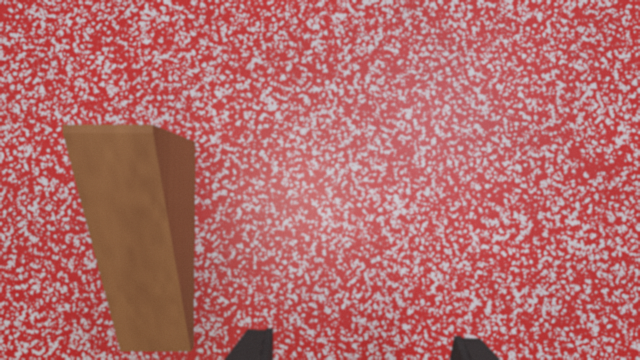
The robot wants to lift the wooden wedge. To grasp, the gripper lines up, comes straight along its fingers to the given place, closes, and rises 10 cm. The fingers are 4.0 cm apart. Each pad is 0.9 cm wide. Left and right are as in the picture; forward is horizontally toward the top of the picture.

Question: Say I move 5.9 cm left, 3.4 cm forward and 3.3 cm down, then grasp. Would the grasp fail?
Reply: No

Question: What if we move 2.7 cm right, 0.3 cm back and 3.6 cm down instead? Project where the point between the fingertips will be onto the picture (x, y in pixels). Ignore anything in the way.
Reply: [437, 314]

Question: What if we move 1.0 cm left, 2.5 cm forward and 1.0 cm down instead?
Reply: [319, 229]
